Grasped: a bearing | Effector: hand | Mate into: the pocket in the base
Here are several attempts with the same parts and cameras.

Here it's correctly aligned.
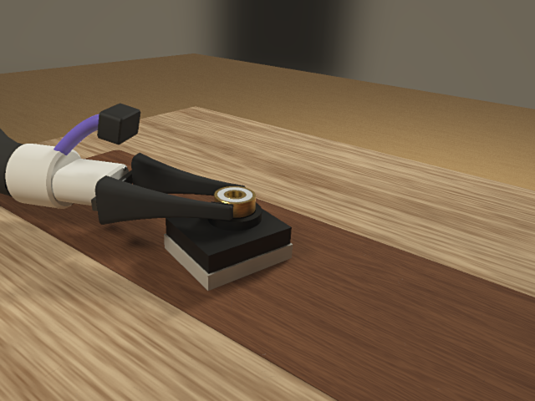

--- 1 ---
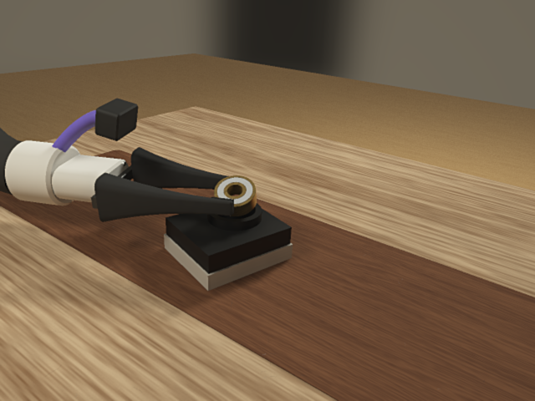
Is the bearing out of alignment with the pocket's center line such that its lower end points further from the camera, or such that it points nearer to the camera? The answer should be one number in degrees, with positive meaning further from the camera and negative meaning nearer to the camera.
24
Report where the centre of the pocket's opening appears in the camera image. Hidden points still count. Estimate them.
[234, 209]
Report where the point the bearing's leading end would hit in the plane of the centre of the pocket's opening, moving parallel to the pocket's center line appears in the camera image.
[236, 208]
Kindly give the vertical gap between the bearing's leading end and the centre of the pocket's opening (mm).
8.4 mm

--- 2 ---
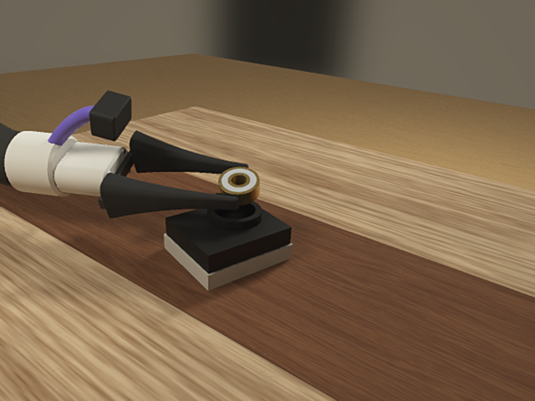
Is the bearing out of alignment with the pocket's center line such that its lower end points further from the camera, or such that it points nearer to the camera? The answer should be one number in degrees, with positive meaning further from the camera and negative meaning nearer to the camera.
19
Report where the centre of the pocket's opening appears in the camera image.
[234, 209]
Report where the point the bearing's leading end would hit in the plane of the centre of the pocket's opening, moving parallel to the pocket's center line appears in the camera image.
[239, 204]
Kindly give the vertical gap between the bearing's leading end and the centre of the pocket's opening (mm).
14.6 mm

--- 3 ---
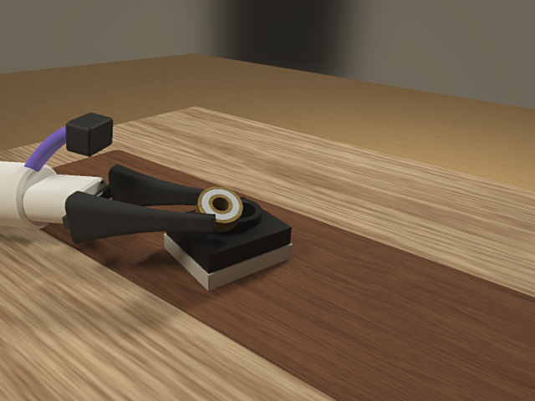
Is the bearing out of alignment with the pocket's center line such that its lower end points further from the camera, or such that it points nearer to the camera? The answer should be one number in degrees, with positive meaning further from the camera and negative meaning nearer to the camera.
26
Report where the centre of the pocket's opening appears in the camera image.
[234, 209]
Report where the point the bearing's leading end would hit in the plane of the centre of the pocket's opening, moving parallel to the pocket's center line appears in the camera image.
[217, 223]
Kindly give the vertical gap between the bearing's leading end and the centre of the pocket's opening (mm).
10.1 mm

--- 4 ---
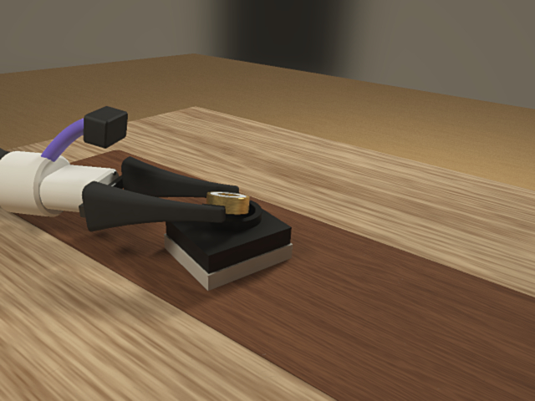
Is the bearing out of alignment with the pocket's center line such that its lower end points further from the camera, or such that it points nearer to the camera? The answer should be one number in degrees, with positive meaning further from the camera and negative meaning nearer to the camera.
-18
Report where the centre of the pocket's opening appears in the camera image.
[234, 209]
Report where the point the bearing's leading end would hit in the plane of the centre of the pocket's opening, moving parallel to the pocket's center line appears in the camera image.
[226, 216]
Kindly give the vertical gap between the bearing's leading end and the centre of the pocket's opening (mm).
6.5 mm

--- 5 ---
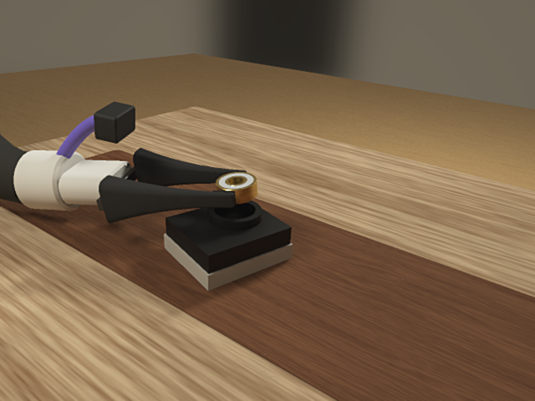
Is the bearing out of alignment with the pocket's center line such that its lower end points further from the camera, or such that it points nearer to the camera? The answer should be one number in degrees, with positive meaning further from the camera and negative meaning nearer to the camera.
3
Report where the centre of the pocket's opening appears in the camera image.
[234, 209]
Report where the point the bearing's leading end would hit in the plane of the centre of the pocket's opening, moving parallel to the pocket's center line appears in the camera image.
[237, 205]
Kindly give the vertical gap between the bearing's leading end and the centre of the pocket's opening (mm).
12.4 mm

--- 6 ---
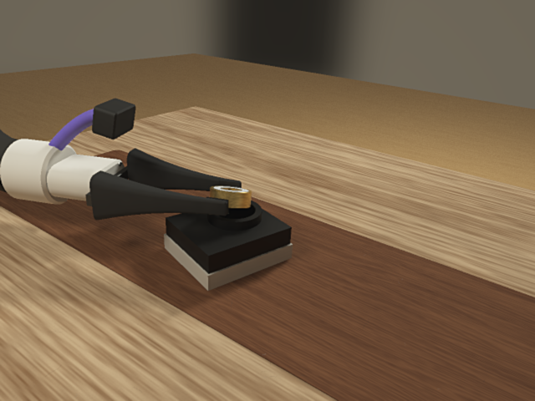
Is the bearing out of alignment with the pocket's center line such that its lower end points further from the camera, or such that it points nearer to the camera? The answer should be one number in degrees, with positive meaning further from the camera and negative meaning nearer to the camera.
-17
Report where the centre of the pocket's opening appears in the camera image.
[234, 209]
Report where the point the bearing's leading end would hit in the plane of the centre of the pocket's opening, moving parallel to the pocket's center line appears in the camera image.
[229, 209]
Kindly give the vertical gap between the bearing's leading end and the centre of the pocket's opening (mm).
6.1 mm

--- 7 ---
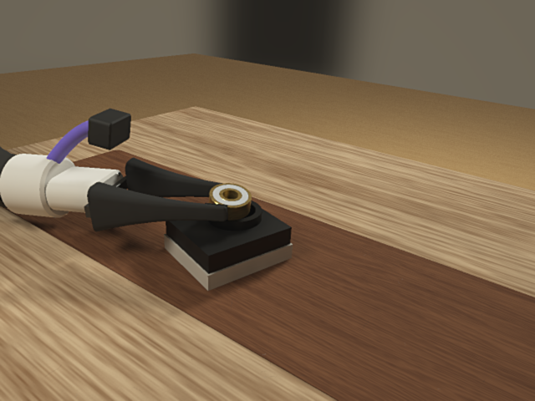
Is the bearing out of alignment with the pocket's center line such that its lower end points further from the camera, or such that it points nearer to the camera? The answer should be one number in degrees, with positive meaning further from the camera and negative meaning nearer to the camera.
10
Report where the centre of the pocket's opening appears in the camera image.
[234, 209]
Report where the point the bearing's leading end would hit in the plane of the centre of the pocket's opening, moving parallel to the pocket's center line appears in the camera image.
[229, 211]
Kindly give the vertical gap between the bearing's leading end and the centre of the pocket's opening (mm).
4.4 mm
